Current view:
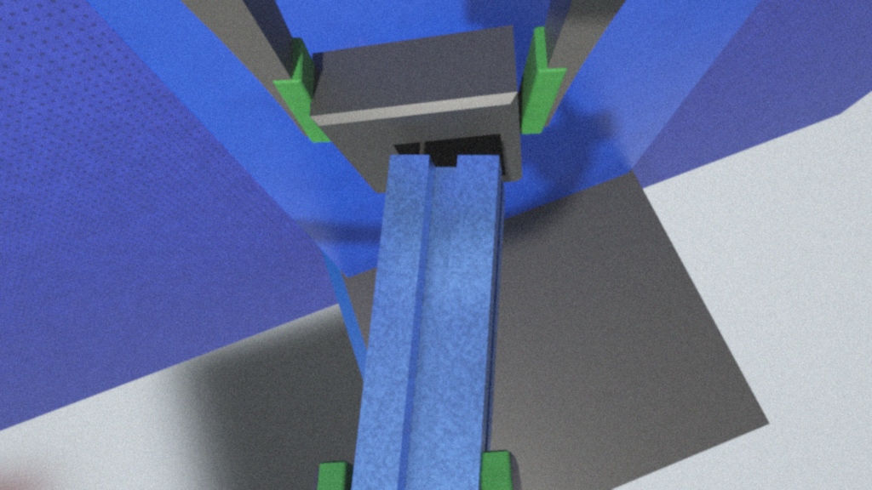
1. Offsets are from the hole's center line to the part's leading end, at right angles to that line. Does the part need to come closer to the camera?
No.
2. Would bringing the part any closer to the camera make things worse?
Yes
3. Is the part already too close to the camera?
Yes
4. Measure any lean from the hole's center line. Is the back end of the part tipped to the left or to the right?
left
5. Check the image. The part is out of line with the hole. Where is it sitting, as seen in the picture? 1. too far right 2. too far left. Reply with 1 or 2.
2
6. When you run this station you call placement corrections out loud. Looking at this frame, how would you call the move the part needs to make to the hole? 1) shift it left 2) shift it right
2
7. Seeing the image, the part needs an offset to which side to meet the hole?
The right
